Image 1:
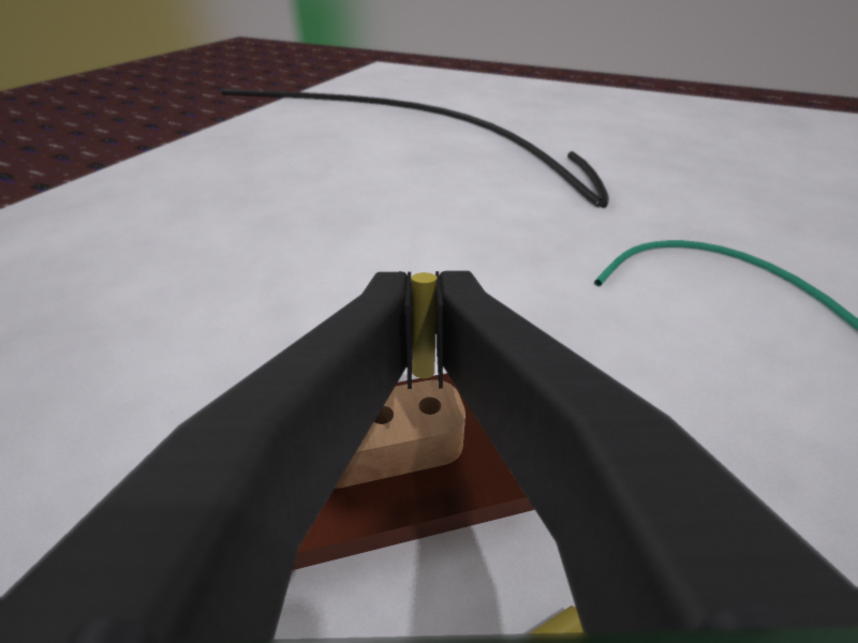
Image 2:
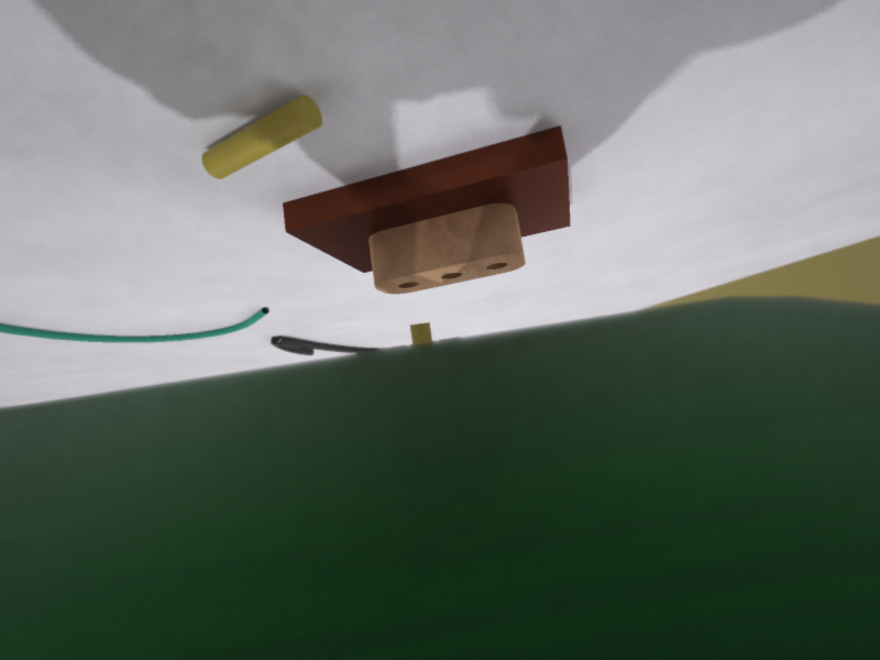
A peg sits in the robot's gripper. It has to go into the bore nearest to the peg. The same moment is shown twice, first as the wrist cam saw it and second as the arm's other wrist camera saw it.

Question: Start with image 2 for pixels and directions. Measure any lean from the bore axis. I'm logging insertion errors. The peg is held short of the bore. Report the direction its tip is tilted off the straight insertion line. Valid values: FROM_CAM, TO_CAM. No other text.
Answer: TO_CAM

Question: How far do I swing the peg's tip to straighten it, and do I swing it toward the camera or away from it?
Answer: 10°, away from the camera

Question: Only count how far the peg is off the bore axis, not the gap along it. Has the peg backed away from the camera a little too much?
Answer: Yes

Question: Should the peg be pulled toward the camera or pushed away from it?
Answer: pulled
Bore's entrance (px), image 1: [429, 405]
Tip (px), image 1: [423, 371]
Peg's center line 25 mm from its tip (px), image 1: [424, 290]
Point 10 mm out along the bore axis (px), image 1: [429, 382]
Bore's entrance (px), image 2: [408, 285]
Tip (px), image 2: [419, 323]
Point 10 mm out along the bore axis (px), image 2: [412, 316]
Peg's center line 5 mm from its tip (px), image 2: [422, 339]
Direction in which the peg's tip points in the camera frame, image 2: [-0.14, -0.99, -0.02]
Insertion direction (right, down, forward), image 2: [-0.14, -0.98, 0.15]
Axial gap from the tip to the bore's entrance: 12.2 mm
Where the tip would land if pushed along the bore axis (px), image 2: [414, 285]
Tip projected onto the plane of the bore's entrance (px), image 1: [424, 400]

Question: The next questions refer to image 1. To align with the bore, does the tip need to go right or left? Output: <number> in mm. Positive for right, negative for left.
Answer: 1.7
